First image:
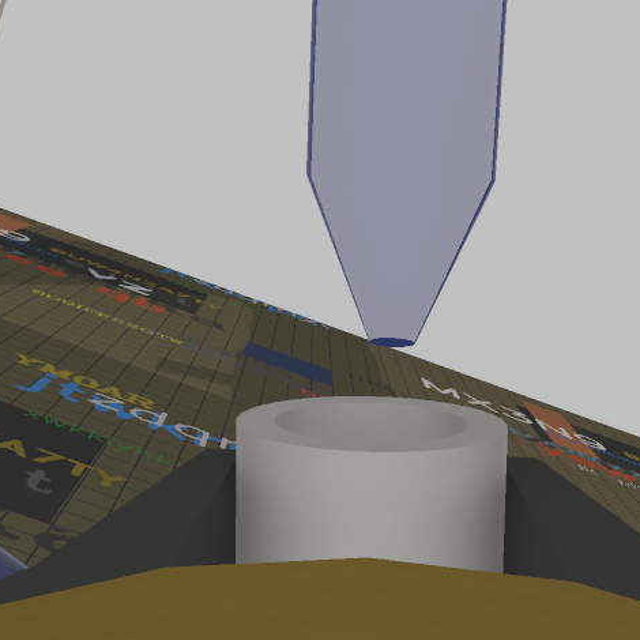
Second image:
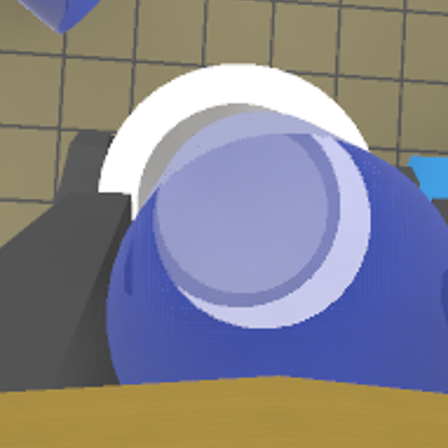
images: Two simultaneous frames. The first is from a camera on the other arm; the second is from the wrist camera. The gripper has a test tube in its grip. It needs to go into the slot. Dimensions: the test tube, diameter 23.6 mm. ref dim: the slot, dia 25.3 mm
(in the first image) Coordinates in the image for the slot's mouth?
[370, 421]
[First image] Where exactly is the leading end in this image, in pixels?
[391, 342]
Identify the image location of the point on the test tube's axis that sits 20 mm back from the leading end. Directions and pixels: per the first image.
[399, 186]
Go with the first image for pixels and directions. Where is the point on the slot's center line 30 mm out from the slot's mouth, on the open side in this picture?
[375, 189]
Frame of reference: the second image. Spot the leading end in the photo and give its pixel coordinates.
[258, 207]
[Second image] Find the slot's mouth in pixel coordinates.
[238, 204]
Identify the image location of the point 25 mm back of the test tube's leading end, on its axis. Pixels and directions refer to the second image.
[262, 222]
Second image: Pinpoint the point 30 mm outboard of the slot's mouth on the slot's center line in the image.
[235, 202]
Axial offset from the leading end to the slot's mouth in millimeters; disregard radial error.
10 mm
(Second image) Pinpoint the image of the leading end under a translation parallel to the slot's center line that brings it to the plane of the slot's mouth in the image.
[258, 208]
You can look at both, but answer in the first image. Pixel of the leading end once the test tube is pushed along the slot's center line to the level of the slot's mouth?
[390, 421]
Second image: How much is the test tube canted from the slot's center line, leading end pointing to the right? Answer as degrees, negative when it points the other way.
-1
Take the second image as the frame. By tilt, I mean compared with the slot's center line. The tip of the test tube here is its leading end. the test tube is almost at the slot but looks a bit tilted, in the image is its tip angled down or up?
its tip is angled up.
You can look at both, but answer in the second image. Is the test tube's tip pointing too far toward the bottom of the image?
No
